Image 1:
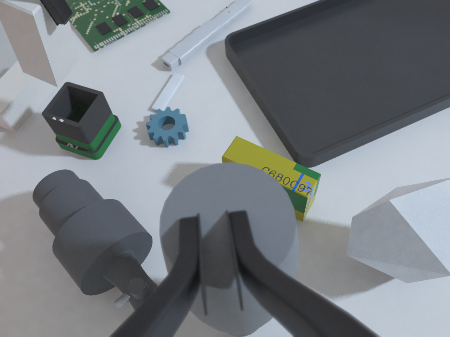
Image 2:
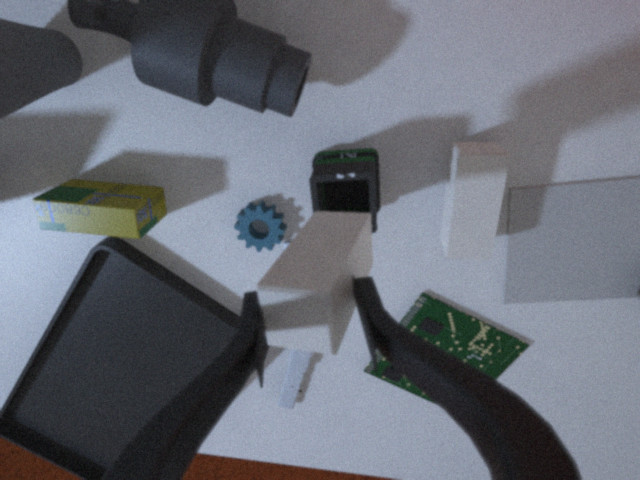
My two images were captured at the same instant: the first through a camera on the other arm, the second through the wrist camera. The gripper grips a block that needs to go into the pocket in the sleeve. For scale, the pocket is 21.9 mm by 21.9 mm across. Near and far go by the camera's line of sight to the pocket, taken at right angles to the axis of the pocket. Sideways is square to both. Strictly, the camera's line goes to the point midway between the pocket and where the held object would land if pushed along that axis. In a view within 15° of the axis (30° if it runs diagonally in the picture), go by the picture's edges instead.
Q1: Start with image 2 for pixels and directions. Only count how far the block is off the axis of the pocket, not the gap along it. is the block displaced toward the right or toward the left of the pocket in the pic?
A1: toward the right
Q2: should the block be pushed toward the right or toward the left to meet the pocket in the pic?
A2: toward the left
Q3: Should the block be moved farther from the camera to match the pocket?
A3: No
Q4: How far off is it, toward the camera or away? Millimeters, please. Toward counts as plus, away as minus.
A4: -0.8 mm
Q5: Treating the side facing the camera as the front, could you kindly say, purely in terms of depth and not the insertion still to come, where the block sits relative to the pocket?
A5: Behind it
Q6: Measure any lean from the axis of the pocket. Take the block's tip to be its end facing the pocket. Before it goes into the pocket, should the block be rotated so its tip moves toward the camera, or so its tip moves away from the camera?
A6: It should be rotated so its tip moves away from the camera.
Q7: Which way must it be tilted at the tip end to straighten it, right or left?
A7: left
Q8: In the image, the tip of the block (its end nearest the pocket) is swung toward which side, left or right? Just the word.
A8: right
